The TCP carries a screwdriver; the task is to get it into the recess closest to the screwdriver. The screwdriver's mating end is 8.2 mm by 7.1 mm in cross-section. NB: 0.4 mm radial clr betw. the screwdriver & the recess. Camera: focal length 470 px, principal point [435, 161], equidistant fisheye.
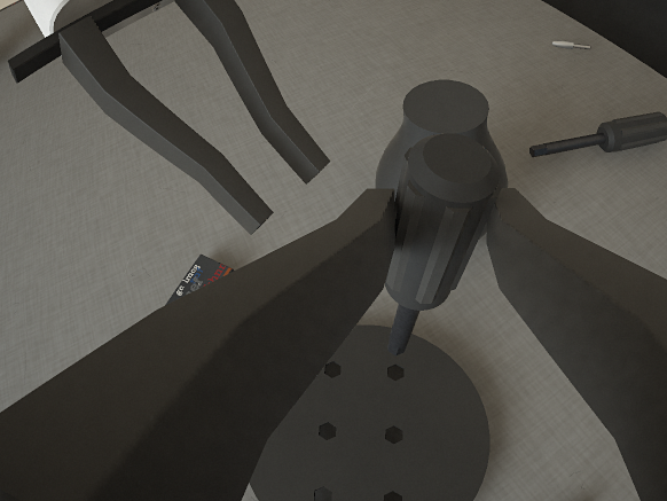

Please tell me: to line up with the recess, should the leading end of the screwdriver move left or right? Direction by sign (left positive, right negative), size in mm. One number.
+1.6
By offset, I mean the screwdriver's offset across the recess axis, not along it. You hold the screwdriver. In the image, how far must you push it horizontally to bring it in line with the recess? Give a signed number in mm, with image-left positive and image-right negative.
+1.6 mm
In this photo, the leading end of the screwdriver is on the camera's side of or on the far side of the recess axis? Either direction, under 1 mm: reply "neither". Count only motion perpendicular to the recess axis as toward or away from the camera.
far side
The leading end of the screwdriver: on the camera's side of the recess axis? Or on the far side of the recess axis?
far side
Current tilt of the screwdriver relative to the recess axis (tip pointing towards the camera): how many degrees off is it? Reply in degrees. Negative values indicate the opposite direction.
-1
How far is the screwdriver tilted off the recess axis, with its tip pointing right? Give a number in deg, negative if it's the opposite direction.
-9
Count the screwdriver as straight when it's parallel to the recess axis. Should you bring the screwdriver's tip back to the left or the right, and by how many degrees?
The right, 9°
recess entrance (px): [395, 372]
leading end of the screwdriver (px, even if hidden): [396, 347]
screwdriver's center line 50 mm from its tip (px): [413, 295]
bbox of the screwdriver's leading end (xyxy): [388, 340, 403, 354]
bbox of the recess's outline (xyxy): [387, 364, 404, 380]
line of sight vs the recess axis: 19 degrees
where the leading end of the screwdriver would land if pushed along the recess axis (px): [398, 366]
